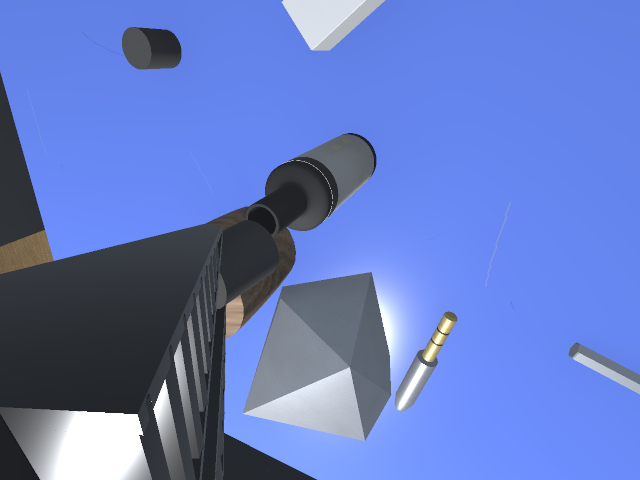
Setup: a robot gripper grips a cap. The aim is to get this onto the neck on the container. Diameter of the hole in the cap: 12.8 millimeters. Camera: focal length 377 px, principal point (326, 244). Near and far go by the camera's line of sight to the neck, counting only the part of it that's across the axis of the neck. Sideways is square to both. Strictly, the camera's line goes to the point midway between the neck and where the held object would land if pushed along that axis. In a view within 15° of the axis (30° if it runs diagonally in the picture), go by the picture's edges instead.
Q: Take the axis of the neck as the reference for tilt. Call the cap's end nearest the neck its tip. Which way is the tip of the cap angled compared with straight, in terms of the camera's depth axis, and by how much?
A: Toward the camera, 10°
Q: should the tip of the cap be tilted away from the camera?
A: yes
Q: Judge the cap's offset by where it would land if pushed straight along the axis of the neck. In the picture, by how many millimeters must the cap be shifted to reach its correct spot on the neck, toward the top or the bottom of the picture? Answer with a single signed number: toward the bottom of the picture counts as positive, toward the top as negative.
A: -4.9 mm
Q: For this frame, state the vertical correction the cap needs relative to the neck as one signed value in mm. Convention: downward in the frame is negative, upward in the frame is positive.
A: +4.9 mm
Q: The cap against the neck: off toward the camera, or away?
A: away
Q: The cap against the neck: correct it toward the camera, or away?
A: toward the camera
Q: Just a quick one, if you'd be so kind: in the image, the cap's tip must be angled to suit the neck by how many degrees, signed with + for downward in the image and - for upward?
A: -6°
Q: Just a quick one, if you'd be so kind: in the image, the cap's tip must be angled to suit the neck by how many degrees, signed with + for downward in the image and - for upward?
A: -6°
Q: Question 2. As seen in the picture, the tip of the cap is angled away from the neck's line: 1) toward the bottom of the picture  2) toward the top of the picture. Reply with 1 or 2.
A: 1
